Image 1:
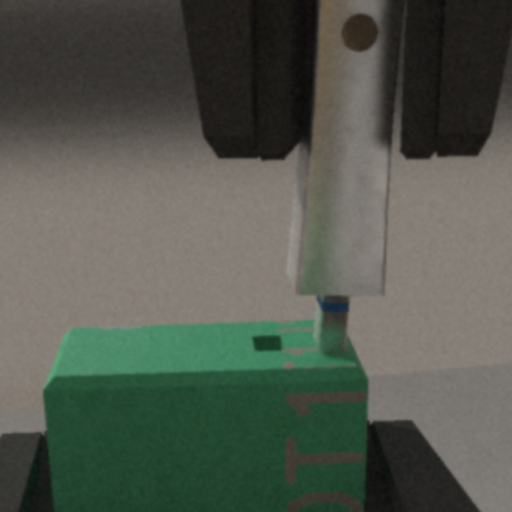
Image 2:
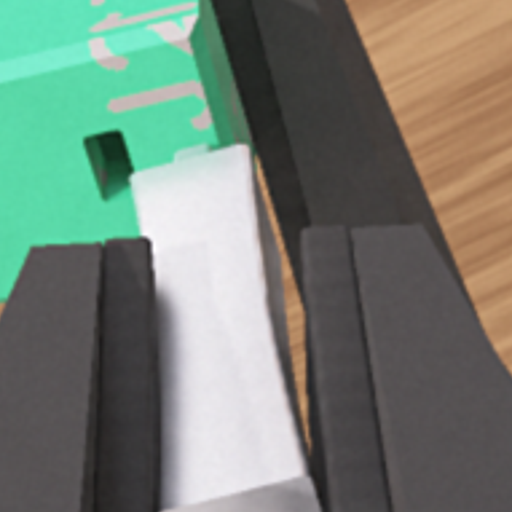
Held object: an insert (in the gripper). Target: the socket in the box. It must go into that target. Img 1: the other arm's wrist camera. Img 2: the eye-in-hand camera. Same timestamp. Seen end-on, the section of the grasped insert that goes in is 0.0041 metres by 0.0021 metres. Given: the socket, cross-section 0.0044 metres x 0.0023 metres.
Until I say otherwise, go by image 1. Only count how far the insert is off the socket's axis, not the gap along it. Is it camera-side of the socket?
Yes.
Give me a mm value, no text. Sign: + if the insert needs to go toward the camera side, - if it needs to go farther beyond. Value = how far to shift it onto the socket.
-1.4
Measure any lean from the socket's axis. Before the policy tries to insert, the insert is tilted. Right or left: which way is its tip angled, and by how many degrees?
Left, 3 degrees
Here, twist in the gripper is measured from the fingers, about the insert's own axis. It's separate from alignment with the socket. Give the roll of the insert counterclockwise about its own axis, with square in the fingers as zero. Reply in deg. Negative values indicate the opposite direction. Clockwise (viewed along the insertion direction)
12
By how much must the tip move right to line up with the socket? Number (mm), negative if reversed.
-4.8
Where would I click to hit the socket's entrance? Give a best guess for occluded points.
[268, 343]
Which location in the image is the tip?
[329, 345]
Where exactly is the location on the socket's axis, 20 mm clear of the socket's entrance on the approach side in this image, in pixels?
[266, 70]
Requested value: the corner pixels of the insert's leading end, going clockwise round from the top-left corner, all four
[313, 337], [339, 338], [346, 353], [319, 352]
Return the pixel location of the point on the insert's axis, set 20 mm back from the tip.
[349, 66]
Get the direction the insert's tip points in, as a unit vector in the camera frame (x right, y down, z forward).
[-0.02, 0.90, 0.44]
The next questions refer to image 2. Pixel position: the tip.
[200, 176]
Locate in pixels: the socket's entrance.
[111, 166]
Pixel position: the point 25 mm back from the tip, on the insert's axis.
[237, 438]
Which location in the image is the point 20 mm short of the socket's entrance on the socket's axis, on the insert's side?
[104, 370]
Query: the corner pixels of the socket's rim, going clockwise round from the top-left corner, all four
[80, 137], [121, 127], [142, 194], [102, 203]
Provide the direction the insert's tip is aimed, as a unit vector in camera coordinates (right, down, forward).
[-0.10, -0.59, 0.80]
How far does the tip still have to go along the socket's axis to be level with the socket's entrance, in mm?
0.2 mm
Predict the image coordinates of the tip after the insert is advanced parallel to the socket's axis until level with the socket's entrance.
[200, 175]
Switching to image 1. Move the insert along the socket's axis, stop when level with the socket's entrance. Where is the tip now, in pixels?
[329, 347]
